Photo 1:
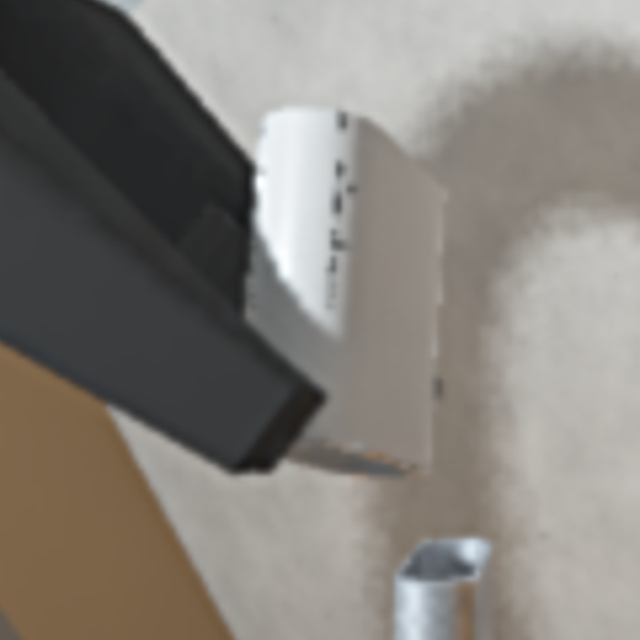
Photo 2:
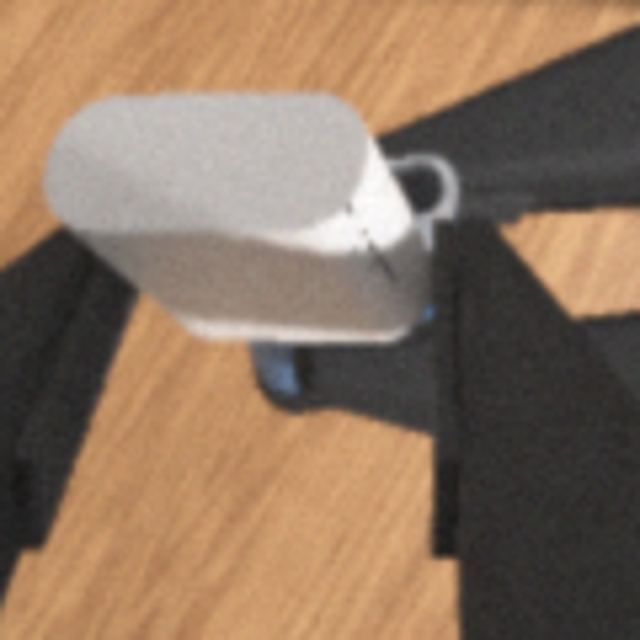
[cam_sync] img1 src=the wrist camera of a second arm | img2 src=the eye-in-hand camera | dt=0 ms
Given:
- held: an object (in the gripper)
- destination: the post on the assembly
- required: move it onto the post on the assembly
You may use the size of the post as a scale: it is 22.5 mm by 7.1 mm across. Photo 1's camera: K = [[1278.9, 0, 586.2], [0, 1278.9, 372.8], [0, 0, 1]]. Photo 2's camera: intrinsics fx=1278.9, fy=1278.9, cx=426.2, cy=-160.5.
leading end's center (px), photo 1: [339, 461]
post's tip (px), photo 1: [446, 559]
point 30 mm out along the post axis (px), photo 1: [444, 223]
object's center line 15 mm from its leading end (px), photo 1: [349, 308]
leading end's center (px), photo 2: [300, 280]
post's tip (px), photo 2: [354, 196]
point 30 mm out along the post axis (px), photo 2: [354, 68]
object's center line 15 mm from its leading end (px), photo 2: [257, 226]
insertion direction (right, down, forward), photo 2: [-0.04, 0.61, 0.79]
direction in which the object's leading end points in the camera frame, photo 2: [0.18, 0.59, 0.79]
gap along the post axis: 8 mm
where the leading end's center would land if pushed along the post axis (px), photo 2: [303, 306]
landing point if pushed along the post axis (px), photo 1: [340, 546]
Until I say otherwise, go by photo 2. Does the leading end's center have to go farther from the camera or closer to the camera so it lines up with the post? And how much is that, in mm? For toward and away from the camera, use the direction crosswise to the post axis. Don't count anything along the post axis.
11 mm farther
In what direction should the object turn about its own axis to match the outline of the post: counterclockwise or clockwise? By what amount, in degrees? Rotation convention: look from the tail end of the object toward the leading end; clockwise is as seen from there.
14° counterclockwise
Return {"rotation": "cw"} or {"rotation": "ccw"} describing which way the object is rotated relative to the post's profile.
{"rotation": "cw"}
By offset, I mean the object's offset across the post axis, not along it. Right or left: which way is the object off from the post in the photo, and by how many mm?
Left, 6 mm
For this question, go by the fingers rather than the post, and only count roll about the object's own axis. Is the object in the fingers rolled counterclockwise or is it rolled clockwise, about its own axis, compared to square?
clockwise
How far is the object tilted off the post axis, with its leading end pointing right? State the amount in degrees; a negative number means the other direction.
13
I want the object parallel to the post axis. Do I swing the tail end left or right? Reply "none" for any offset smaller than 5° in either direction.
right
